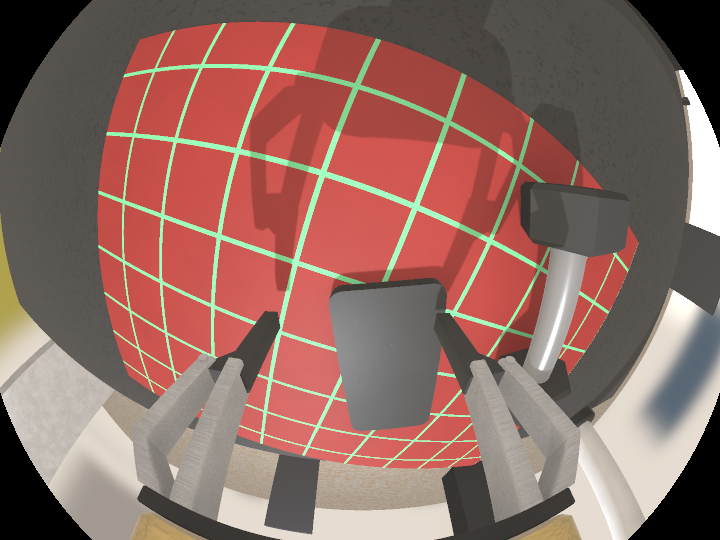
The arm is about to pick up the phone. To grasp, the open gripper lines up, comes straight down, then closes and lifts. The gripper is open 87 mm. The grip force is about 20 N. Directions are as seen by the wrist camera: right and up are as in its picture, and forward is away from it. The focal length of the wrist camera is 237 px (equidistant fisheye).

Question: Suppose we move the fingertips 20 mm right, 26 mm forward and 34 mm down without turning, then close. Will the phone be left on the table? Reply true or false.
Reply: false

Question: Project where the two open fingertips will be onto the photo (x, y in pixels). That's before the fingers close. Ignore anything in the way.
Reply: [323, 361] and [447, 358]

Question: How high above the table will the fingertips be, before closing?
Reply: 5 mm
